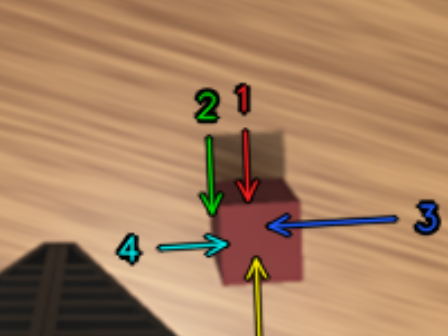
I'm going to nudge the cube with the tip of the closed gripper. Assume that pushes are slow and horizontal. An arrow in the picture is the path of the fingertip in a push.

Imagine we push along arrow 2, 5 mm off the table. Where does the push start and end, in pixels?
From (209, 138) to (212, 212)

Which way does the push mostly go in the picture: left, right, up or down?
down

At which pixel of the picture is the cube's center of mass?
(254, 229)

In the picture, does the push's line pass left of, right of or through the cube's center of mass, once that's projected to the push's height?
Left of it

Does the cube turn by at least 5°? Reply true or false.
true
